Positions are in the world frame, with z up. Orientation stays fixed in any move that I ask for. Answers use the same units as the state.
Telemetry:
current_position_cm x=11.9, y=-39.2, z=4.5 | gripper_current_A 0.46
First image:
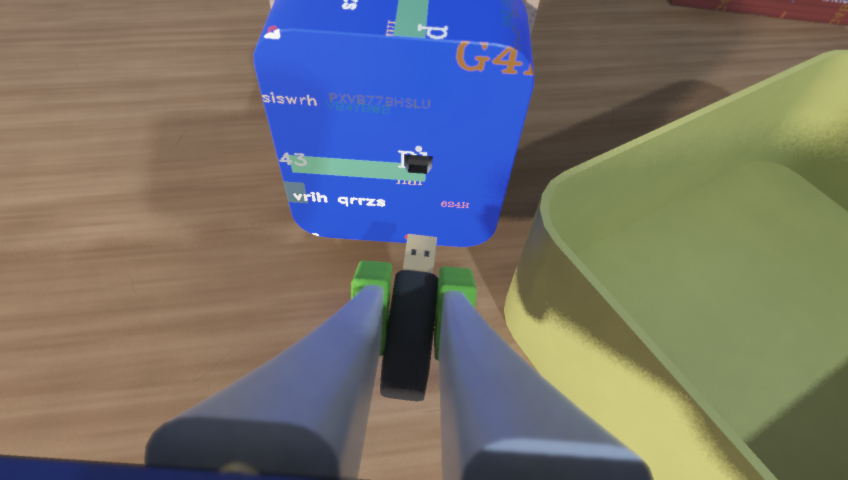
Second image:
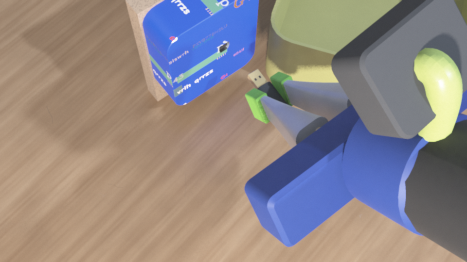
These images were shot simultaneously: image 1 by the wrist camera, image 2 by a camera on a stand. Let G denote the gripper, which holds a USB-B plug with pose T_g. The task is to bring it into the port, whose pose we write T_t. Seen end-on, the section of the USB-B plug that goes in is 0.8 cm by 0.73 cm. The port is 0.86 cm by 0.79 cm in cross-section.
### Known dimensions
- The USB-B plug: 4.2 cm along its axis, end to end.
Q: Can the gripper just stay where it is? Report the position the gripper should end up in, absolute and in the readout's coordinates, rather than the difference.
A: x=11.9, y=-39.2, z=4.5

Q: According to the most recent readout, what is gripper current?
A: 0.46 A
